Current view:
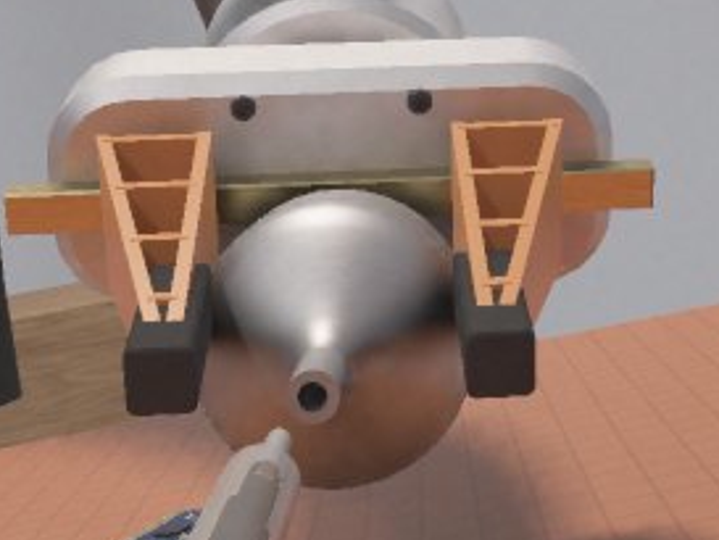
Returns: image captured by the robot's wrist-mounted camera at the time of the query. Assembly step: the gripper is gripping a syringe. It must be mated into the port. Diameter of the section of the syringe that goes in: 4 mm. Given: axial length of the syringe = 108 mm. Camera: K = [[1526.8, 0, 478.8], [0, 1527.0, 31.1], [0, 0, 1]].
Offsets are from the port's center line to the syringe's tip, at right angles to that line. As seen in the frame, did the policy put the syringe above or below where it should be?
Below

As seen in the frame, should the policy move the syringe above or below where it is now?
Above

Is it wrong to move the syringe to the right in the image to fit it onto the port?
No

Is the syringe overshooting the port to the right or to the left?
left

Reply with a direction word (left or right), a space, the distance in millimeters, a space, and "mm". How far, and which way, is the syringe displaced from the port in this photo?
left 2.6 mm
